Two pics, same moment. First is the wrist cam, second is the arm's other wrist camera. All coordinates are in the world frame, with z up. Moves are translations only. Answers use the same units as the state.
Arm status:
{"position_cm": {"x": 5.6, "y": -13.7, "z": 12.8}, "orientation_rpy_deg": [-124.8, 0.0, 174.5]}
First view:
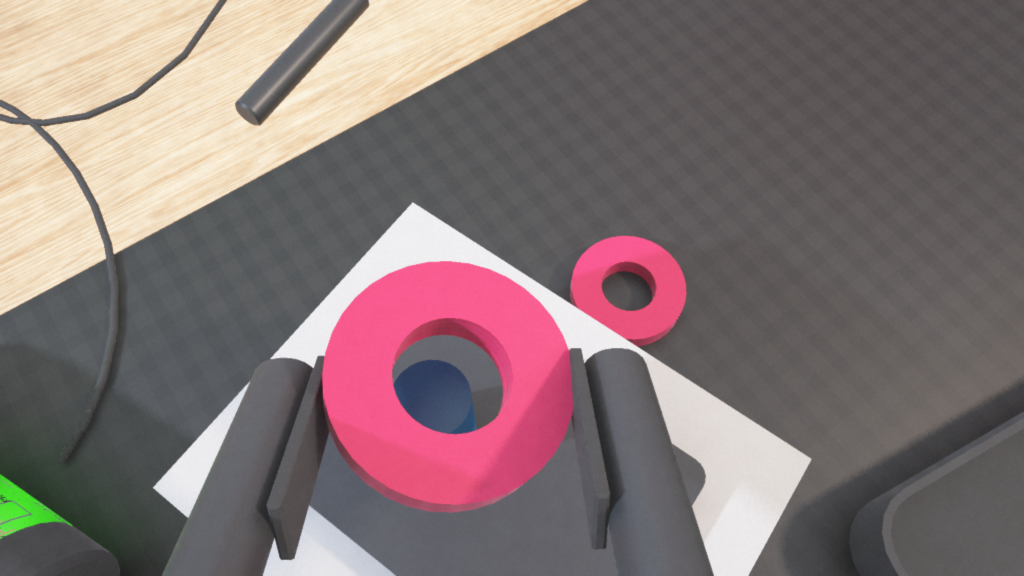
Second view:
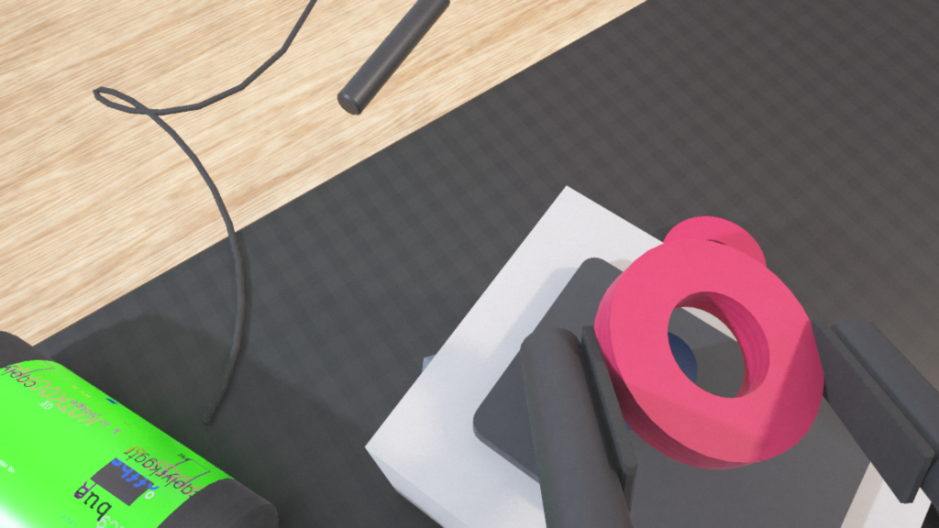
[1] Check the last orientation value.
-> [-124.8, 0.0, 174.5]
